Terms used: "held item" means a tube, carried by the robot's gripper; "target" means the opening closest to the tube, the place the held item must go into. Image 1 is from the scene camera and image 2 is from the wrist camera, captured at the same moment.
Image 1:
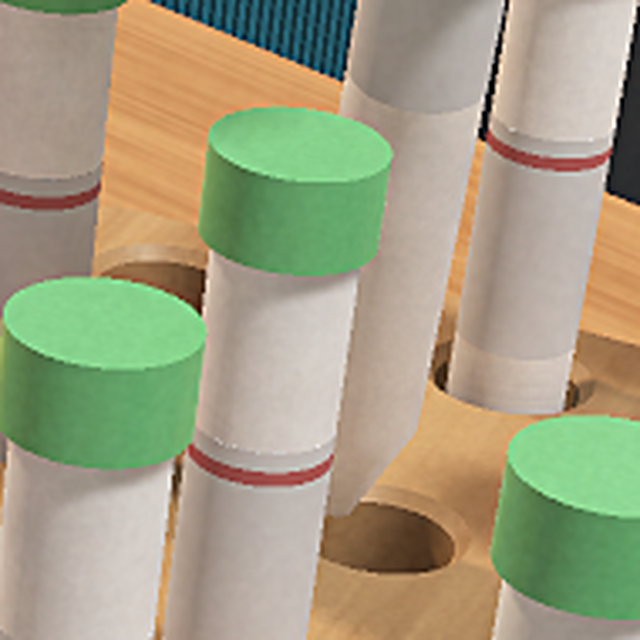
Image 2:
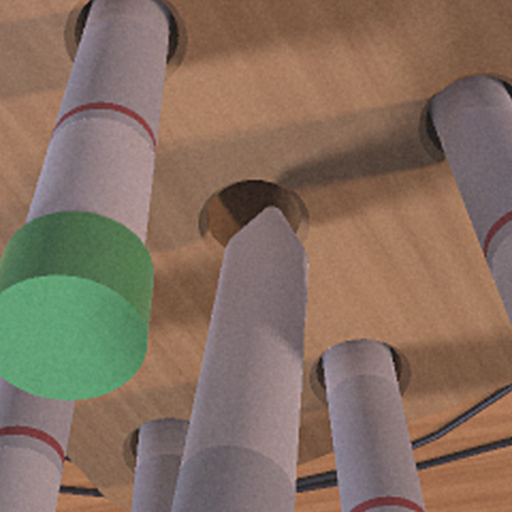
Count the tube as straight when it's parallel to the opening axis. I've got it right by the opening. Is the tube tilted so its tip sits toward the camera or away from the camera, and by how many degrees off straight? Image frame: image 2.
Tip away from the camera, 5.4°
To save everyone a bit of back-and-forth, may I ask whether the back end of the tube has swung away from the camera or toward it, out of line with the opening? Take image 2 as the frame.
Toward
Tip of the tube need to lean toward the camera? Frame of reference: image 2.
Yes
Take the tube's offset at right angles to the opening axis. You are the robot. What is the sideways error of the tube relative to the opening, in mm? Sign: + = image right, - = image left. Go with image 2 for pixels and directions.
+3.4 mm
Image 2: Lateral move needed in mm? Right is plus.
-3.4 mm
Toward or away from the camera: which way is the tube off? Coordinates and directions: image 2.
Toward the camera
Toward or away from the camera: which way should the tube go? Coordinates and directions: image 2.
Away from the camera
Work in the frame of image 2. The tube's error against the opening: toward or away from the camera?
Toward
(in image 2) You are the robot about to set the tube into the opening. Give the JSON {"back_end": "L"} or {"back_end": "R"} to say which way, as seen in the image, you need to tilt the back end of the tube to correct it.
{"back_end": "R"}
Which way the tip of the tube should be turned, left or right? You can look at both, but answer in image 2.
It should be turned to the left.
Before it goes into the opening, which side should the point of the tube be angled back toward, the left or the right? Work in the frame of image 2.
It should be angled back toward the left.
